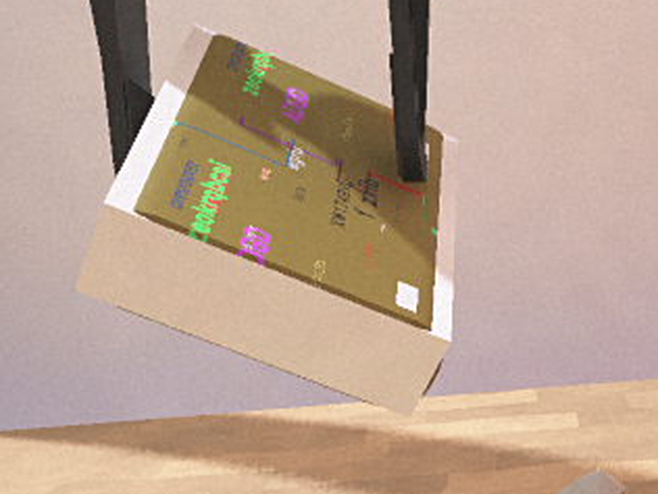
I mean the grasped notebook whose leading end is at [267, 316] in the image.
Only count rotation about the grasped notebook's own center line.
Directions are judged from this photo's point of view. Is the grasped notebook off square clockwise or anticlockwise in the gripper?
clockwise
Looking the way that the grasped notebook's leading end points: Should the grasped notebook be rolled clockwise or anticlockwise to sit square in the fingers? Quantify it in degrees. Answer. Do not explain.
clockwise, 30°
